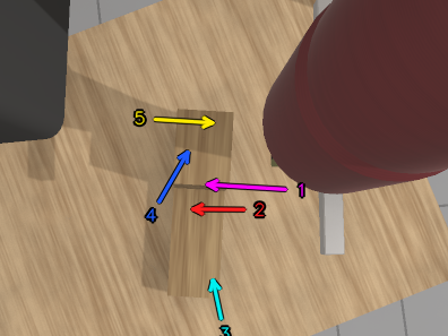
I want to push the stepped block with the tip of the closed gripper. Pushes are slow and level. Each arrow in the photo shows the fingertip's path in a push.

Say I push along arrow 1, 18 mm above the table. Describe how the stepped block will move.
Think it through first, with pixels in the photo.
The push goes from (285, 189) to (207, 184).
In the photo, it goes mostly left.
The center of mass is at (199, 184).
The push's line passes through the center of mass.
Pushing left, through the center of mass, slides it with almost no turn.
Answer: It slides along with almost no turn.
